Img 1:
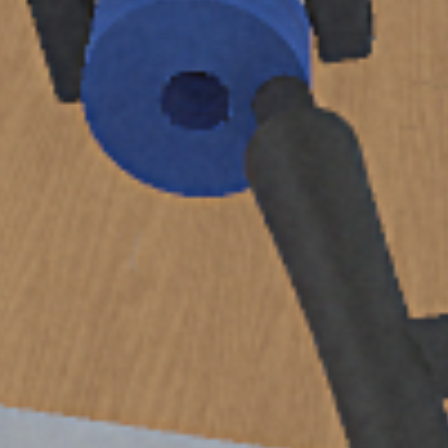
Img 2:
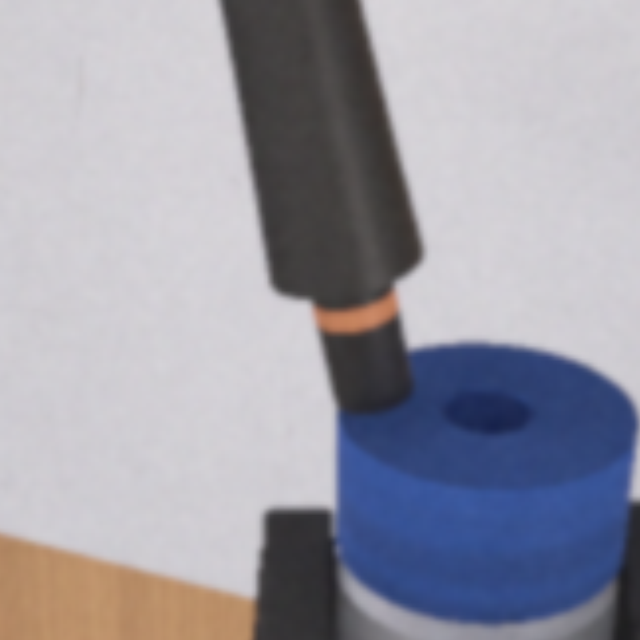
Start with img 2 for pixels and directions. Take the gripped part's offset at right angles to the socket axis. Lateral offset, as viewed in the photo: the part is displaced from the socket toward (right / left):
Left
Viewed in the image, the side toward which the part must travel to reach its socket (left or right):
Right
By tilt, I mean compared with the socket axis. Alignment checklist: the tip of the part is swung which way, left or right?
right
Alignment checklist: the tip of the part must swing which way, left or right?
left
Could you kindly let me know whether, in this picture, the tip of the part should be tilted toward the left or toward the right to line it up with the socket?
The tip should be tilted toward the left.
